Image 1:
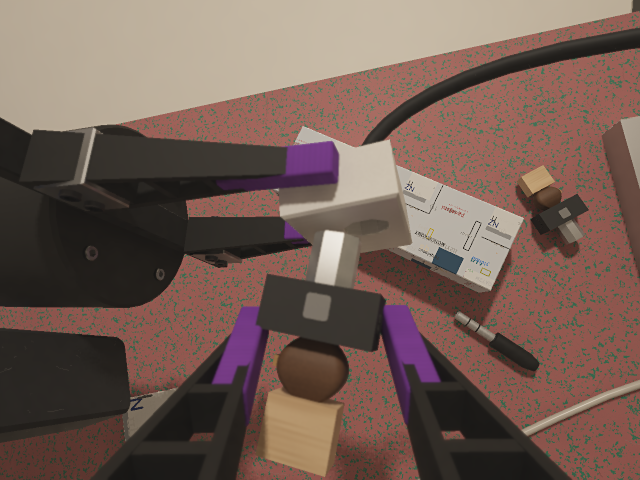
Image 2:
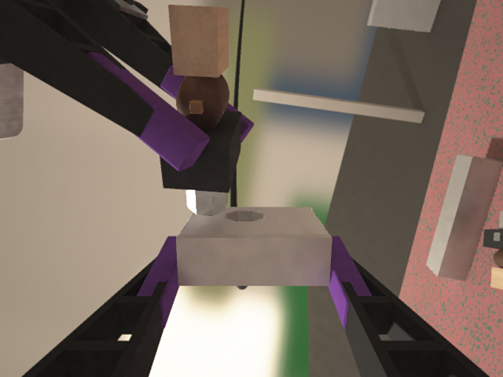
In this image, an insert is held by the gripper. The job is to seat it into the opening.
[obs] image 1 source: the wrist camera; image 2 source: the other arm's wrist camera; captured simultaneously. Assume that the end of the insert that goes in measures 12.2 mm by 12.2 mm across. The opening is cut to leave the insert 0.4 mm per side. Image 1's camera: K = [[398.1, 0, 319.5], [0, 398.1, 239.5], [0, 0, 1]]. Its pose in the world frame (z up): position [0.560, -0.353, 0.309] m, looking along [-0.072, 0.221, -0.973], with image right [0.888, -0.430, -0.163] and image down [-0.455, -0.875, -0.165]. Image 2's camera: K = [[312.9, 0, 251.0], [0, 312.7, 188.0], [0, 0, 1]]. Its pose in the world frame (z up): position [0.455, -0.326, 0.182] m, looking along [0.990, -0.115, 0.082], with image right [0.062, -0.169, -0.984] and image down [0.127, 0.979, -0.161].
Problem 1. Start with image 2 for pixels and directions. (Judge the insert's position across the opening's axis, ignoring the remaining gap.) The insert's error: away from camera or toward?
Toward the camera.
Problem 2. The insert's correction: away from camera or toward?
Away from the camera.
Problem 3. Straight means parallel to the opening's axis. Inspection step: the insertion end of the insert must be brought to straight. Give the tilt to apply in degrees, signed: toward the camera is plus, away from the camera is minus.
18°
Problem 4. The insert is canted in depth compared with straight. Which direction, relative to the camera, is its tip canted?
Away from the camera
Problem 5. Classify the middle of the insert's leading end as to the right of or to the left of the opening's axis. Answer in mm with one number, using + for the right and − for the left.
-12
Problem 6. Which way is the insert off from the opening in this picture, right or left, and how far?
Left, 12 mm
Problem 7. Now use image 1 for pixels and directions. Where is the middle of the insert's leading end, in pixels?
(338, 236)
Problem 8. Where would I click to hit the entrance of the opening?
(366, 228)
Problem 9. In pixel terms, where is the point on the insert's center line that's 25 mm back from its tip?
(321, 329)
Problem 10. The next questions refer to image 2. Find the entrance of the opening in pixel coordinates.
(244, 215)
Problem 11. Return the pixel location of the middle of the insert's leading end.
(208, 205)
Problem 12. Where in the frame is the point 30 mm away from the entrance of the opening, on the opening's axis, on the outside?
(244, 128)
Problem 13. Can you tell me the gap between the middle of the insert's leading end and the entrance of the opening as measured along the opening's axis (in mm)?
5
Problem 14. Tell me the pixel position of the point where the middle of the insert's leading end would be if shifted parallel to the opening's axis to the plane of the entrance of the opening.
(208, 220)
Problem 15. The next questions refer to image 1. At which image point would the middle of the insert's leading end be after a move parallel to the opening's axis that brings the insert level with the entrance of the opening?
(336, 219)
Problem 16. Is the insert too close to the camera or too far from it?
Too close
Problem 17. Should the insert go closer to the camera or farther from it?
Farther
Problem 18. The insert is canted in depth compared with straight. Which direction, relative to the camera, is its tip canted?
Toward the camera
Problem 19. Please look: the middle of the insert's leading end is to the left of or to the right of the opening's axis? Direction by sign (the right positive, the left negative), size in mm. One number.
-8
